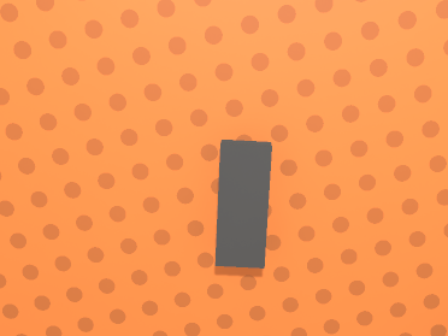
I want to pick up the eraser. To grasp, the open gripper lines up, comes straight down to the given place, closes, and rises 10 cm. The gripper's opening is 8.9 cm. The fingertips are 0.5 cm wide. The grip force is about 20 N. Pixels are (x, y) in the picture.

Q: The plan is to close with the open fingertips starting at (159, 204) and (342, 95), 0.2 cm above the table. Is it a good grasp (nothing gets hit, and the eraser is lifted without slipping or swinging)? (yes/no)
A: no
